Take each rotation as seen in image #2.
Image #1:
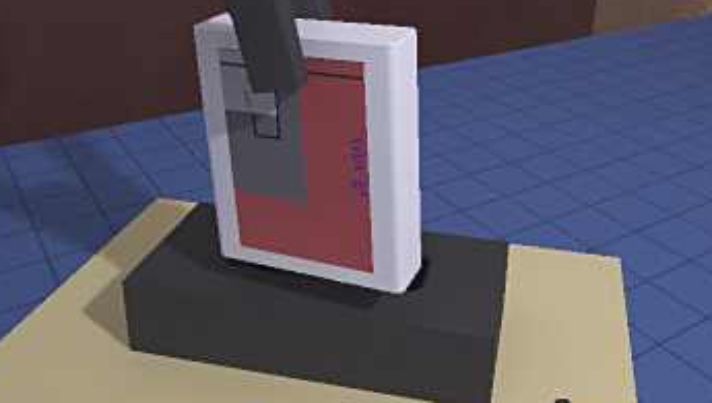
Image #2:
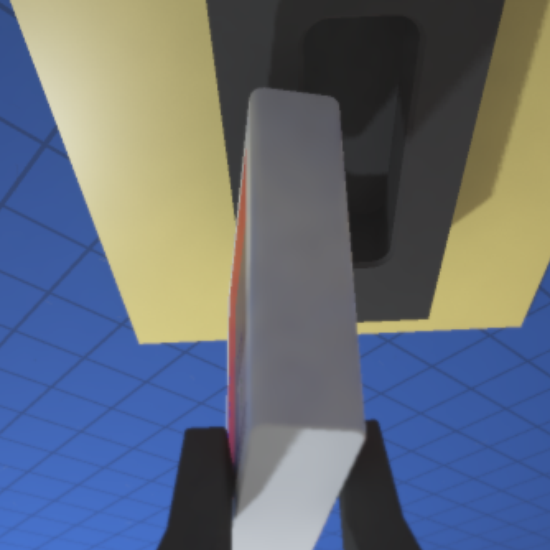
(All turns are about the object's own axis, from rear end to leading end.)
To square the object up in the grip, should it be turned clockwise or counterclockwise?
Counterclockwise
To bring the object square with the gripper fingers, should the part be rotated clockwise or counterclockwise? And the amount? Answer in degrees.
Counterclockwise, 10°
